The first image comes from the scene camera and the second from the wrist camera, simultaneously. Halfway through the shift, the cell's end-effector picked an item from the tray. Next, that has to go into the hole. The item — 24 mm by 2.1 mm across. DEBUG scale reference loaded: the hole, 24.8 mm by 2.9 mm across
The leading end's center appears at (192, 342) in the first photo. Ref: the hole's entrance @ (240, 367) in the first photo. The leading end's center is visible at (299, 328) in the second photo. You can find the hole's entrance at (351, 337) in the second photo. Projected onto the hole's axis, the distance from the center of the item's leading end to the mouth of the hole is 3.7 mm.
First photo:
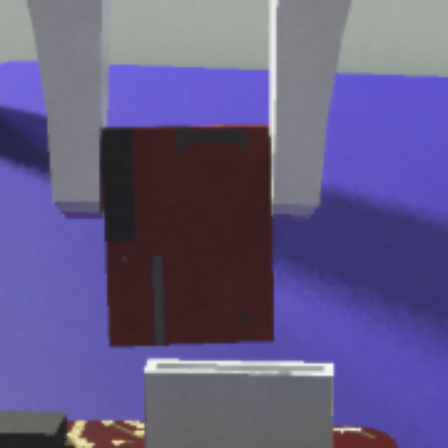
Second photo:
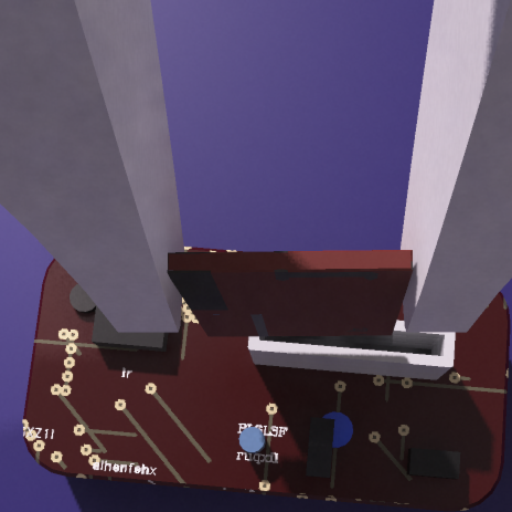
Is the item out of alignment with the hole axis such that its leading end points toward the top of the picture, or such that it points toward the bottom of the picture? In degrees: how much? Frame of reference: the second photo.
1.7° down

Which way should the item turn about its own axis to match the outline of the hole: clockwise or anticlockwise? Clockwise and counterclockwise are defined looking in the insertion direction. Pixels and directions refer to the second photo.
clockwise

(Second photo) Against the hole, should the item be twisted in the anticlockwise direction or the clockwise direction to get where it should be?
clockwise

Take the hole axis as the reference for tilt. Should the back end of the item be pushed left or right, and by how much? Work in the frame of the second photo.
Right, 1.8°

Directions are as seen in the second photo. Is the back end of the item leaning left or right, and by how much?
Left, 1.8°

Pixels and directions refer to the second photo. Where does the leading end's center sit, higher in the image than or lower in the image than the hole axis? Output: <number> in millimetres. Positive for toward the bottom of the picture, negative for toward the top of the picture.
-1

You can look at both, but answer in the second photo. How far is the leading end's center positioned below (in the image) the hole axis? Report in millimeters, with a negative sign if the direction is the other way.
-1
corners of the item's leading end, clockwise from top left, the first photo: (110, 343), (273, 338), (274, 341), (109, 347)
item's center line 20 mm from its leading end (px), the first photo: (188, 208)
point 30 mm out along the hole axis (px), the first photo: (242, 167)
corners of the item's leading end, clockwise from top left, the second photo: (208, 321), (391, 320), (391, 335), (208, 337)
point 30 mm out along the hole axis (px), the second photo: (367, 288)
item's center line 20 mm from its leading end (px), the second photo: (293, 291)
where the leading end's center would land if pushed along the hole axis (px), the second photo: (299, 333)
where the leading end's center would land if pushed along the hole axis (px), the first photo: (192, 366)

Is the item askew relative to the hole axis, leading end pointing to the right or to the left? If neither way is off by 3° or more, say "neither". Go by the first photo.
neither

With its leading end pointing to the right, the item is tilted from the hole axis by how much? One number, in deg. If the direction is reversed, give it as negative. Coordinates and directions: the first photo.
1.8
